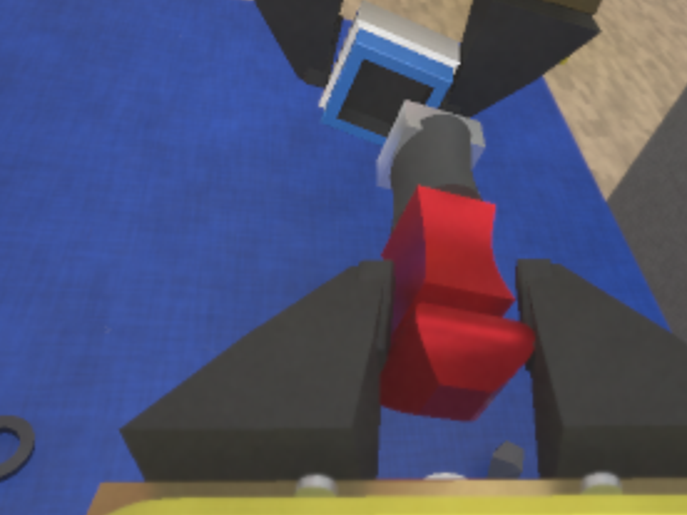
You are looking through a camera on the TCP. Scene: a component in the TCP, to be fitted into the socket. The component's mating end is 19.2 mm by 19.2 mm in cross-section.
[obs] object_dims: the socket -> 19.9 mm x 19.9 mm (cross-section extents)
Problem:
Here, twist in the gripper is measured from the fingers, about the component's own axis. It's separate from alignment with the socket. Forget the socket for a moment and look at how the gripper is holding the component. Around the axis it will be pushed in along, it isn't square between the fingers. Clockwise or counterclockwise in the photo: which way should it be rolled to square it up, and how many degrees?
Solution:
counterclockwise, 24 degrees
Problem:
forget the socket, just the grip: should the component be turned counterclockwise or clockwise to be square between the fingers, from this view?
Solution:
counterclockwise
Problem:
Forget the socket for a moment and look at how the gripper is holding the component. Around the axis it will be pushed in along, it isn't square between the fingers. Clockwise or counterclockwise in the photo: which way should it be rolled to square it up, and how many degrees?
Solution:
counterclockwise, 24 degrees
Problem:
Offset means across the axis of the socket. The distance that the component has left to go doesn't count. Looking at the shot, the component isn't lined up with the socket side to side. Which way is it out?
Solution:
Right
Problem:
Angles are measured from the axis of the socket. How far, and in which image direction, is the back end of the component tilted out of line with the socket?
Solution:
6° to the right
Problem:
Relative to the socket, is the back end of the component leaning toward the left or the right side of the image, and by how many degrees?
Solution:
Toward the right side, 6 degrees
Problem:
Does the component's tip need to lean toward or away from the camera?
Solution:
It needs to lean away from the camera.
